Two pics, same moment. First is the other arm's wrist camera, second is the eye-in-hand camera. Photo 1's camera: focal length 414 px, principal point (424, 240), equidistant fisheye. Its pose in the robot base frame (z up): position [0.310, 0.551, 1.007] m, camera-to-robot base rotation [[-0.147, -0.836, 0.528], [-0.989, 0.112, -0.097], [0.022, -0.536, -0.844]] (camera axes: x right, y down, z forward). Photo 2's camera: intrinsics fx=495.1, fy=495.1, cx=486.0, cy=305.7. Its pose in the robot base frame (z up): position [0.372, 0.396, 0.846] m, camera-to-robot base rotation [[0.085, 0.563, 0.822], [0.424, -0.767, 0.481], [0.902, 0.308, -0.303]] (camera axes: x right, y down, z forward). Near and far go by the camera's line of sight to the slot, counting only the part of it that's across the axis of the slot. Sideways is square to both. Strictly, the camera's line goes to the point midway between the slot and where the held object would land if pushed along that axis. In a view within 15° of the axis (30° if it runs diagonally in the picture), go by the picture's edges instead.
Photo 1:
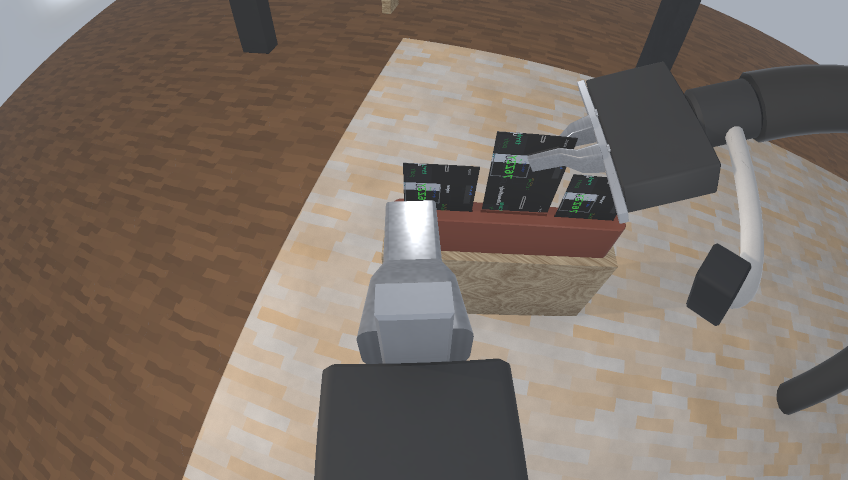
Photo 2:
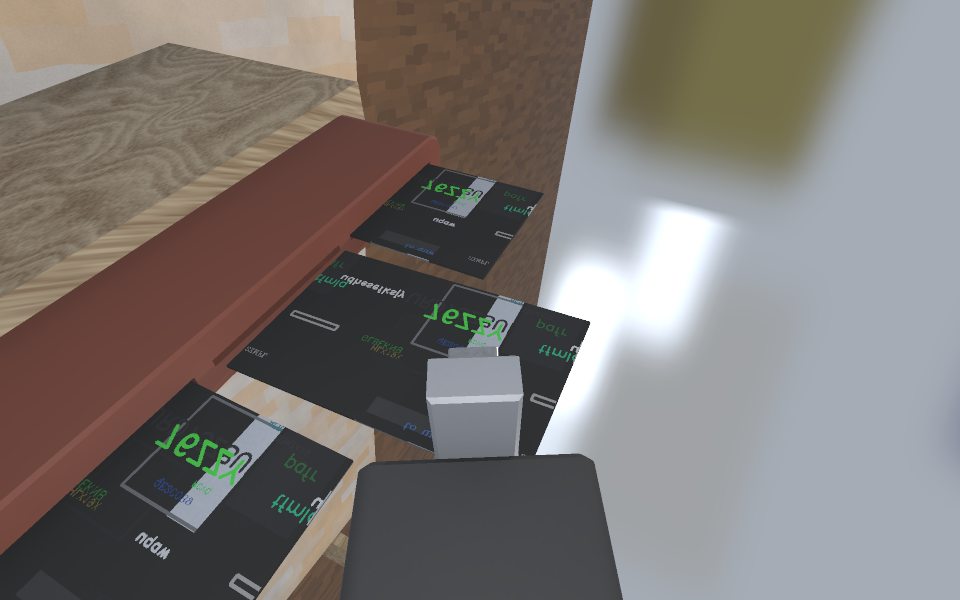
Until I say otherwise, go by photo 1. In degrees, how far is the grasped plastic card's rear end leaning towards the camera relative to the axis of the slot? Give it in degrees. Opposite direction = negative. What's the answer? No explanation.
+2
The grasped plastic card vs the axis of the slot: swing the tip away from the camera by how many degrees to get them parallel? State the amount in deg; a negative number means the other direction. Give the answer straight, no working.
-2
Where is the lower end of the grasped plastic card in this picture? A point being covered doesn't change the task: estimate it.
(515, 210)
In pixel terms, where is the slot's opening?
(514, 213)
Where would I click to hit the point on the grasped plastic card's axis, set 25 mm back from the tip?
(521, 191)
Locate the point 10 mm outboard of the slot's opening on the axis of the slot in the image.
(516, 205)
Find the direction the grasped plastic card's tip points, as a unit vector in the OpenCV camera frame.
[0.00, 0.51, 0.86]
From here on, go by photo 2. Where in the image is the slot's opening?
(284, 299)
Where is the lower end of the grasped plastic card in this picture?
(292, 302)
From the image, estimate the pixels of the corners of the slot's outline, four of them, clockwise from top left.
(212, 360), (338, 244), (340, 250), (215, 366)
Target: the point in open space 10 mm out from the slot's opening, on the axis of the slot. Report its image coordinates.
(309, 309)
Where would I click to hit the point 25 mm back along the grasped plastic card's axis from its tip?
(359, 325)
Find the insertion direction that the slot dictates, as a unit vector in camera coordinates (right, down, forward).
[-0.90, -0.31, 0.30]
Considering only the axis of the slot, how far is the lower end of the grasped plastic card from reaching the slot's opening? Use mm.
3.3 mm
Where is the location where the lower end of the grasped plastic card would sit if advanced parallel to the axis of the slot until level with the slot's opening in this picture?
(283, 299)
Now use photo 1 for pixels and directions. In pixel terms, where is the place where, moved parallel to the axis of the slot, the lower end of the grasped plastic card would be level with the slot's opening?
(514, 213)
